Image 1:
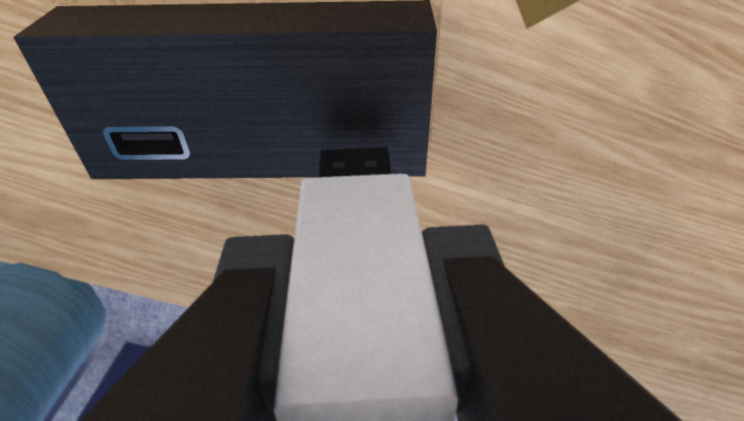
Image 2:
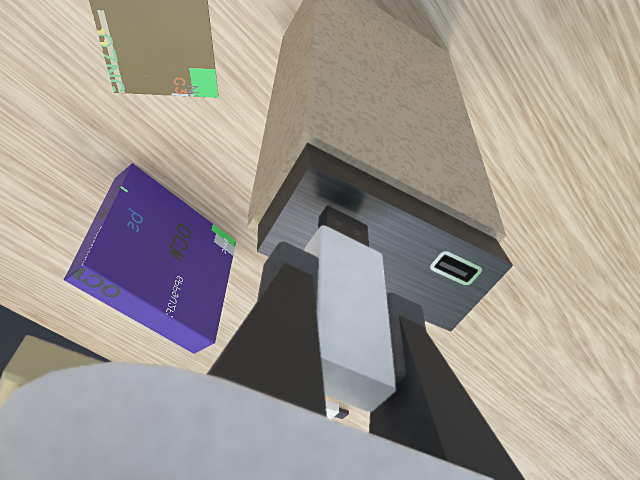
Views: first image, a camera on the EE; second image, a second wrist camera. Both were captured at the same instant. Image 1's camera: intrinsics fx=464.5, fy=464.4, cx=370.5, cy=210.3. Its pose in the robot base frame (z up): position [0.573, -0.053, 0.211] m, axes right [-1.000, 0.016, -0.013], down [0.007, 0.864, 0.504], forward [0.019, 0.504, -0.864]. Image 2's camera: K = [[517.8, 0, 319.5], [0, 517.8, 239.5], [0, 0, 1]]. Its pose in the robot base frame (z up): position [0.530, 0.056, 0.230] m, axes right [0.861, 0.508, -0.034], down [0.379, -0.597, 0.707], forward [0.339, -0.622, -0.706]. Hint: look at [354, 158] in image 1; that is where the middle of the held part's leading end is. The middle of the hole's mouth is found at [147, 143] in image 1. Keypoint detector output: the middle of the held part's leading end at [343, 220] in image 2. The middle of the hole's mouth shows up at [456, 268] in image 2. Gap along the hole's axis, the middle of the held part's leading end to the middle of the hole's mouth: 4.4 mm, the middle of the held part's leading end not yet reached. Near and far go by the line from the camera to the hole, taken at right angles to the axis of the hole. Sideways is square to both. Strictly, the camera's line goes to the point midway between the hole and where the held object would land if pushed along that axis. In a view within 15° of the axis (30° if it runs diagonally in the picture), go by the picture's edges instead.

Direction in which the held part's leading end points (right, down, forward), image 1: [-0.05, -0.60, 0.80]
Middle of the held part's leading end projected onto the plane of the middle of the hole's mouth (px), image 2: [341, 211]
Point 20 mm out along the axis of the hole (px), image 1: [100, 216]
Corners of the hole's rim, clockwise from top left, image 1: [108, 132], [176, 131], [184, 154], [119, 155]
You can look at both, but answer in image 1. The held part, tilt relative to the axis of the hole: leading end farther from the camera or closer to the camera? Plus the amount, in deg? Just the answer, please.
Farther, 7.0°
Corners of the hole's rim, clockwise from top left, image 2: [444, 253], [479, 270], [467, 282], [433, 267]
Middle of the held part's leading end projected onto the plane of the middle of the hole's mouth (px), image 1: [355, 144]
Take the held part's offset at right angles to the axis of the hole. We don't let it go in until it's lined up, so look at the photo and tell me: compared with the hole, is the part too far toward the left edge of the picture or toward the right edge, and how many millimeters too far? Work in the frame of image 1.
Toward the right edge, 35.5 mm
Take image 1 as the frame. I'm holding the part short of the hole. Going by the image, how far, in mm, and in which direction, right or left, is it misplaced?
35.5 mm, right
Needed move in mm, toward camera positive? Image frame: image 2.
-31.1 mm
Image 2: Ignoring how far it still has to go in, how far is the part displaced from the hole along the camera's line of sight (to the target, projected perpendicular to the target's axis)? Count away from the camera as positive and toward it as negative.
-31.1 mm
